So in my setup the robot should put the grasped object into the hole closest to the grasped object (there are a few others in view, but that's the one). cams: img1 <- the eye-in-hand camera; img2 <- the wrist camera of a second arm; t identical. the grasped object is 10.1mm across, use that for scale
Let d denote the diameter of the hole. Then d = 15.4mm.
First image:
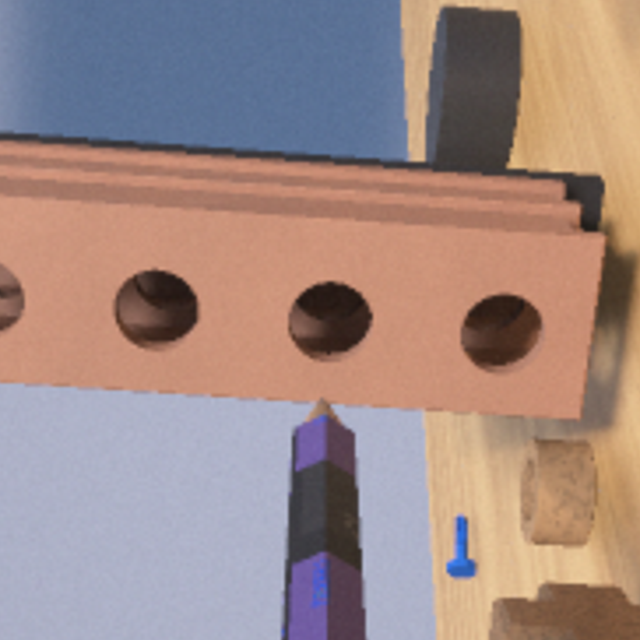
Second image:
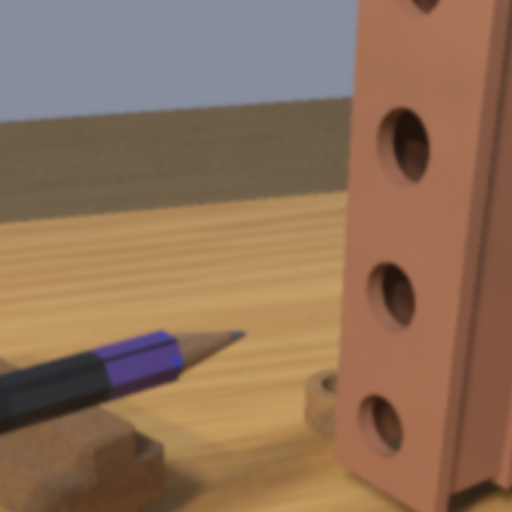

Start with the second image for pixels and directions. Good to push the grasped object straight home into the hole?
Yes. It's lined up and straight, so slide it straight in.
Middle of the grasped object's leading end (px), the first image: (322, 401)
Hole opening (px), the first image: (330, 322)
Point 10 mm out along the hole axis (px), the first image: (330, 340)
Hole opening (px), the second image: (390, 297)
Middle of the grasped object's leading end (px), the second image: (244, 333)
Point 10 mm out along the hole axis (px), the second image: (355, 307)
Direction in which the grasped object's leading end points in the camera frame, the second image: [0.81, -0.32, 0.49]
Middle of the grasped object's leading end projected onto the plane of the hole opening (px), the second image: (390, 290)
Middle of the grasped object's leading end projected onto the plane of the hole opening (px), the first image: (322, 322)
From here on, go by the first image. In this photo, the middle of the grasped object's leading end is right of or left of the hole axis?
Left
